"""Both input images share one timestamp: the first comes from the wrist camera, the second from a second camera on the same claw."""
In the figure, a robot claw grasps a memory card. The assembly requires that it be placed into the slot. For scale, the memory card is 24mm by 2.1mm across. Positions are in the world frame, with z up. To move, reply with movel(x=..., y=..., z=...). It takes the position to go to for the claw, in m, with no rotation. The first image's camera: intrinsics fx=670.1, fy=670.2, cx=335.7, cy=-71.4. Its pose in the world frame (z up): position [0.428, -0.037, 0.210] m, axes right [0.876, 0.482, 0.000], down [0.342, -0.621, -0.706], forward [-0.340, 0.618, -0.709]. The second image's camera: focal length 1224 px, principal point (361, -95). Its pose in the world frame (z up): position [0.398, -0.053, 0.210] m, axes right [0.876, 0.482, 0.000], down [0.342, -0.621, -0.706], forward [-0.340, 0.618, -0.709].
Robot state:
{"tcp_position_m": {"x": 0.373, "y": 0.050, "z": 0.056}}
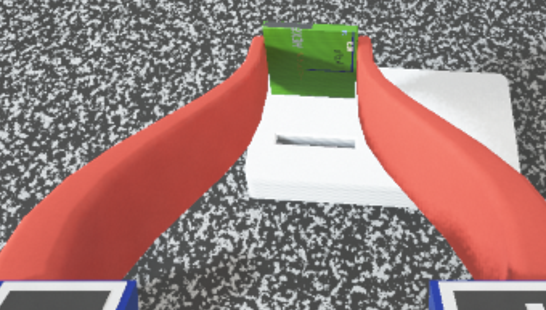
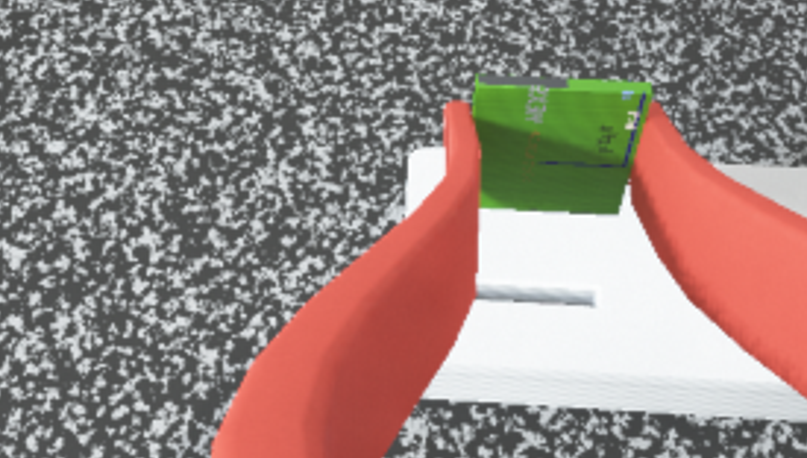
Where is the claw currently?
{"x": 0.373, "y": 0.050, "z": 0.056}
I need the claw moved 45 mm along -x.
movel(x=0.328, y=0.050, z=0.056)
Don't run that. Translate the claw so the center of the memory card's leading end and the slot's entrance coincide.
movel(x=0.373, y=0.050, z=0.029)
